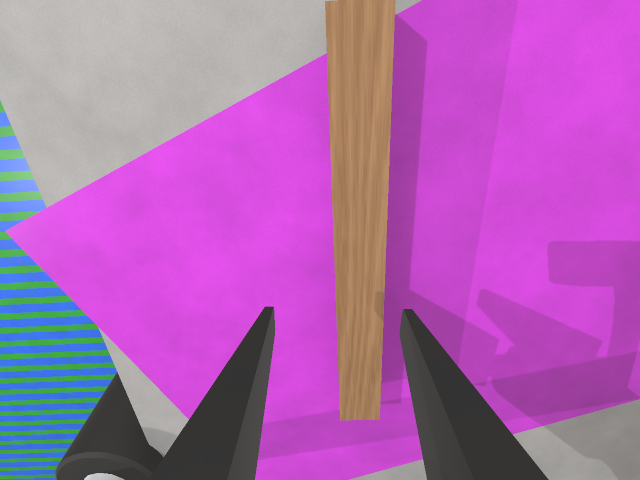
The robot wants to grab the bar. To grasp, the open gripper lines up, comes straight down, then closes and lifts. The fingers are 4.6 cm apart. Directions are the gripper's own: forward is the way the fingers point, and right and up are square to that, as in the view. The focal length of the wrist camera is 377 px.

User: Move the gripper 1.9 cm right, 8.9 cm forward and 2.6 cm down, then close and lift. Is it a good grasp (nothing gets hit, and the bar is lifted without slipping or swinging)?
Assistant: Yes.
